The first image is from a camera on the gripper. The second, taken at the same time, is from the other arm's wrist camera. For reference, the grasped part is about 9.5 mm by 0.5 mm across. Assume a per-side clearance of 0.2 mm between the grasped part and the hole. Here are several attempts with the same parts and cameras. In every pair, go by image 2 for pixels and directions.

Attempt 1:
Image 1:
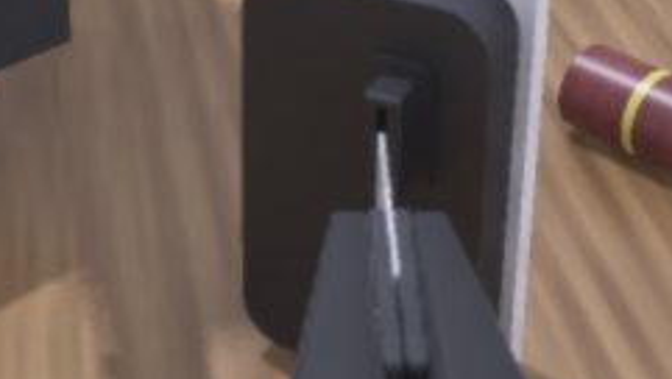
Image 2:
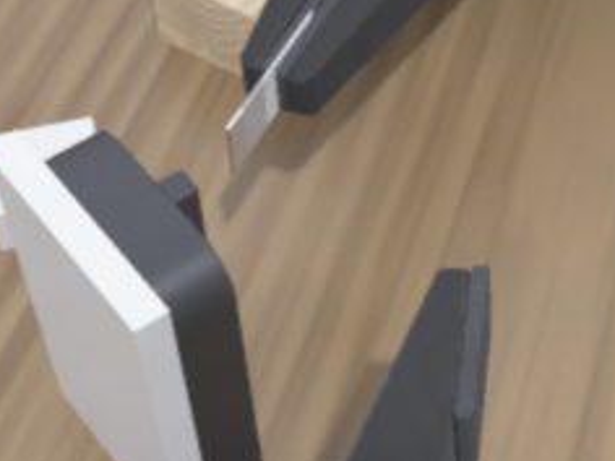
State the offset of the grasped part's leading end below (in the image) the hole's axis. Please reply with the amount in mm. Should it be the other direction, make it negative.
-4.5

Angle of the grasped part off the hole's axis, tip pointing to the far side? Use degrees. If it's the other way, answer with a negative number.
-18

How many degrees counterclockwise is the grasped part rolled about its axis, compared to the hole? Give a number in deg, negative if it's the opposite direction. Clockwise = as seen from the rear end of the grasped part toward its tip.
0

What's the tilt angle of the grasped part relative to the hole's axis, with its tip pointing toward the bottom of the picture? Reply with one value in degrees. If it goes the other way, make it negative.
+21

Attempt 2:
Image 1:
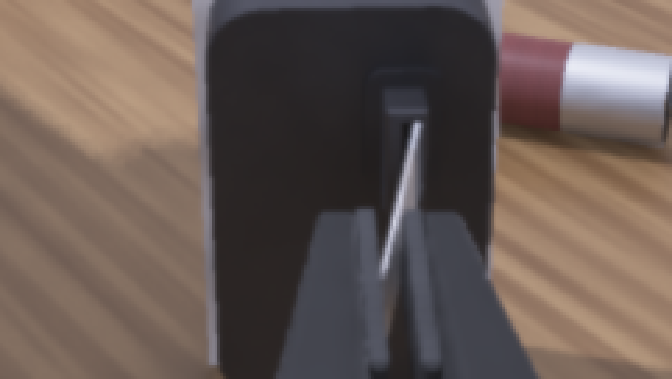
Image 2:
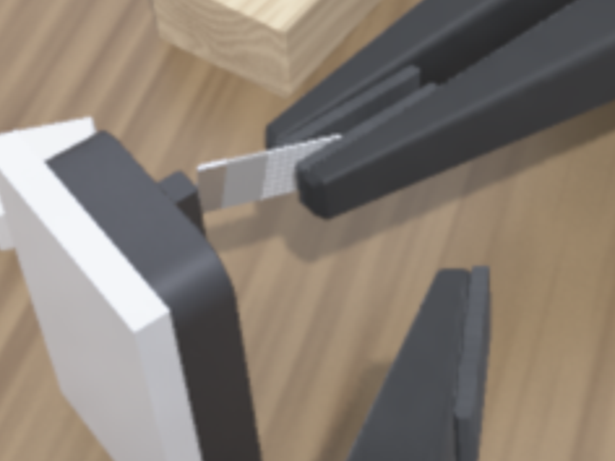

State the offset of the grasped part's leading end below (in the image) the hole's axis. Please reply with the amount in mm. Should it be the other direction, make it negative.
-2.1

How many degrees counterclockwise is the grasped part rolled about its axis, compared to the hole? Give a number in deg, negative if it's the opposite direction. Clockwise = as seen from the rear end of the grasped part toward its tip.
+2

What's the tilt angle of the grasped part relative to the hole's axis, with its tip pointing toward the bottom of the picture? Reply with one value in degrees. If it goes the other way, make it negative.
-17

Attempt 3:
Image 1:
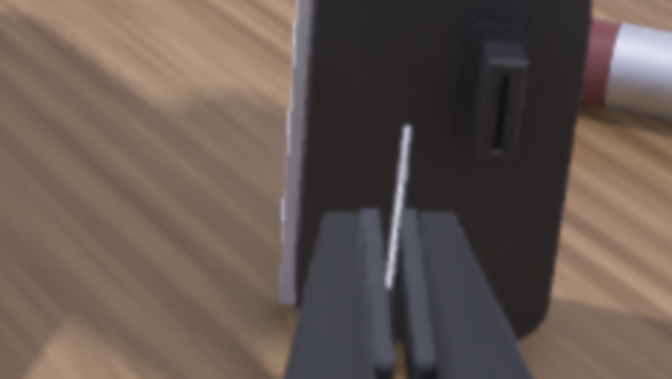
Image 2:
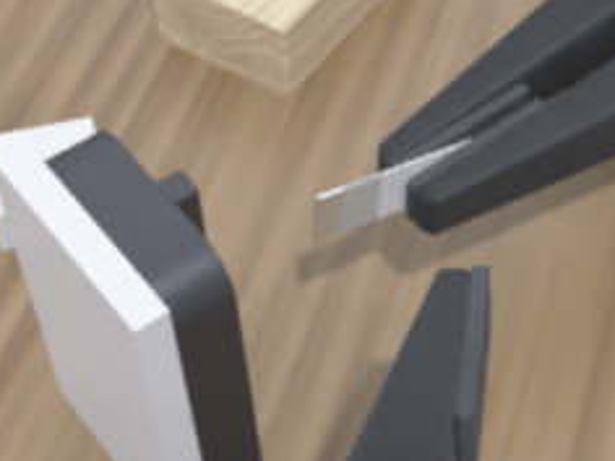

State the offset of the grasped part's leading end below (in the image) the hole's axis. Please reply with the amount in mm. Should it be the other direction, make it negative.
+9.8

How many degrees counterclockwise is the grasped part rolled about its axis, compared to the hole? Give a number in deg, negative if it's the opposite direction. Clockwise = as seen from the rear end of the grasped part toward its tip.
+1

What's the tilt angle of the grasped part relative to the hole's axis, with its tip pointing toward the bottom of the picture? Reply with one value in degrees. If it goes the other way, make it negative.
-10

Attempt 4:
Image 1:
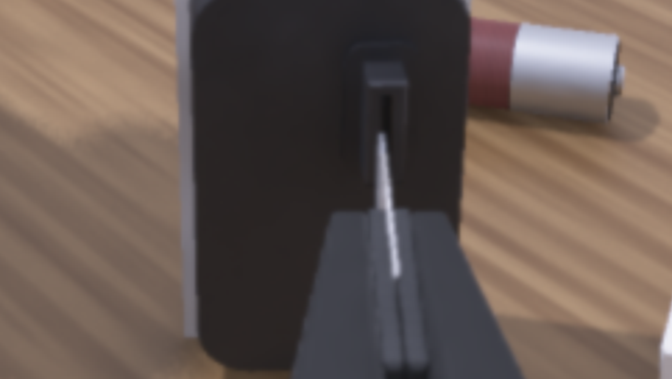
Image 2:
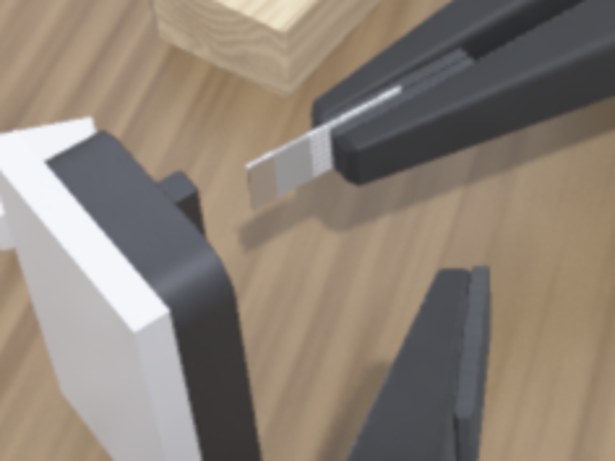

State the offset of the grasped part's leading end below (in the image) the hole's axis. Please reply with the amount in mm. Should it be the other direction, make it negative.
+1.3

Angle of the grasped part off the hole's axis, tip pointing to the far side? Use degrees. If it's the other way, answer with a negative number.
+2

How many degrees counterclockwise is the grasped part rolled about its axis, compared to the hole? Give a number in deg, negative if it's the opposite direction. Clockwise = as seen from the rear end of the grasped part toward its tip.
0

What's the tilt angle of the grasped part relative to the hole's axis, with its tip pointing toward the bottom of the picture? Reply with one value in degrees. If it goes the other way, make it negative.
-3
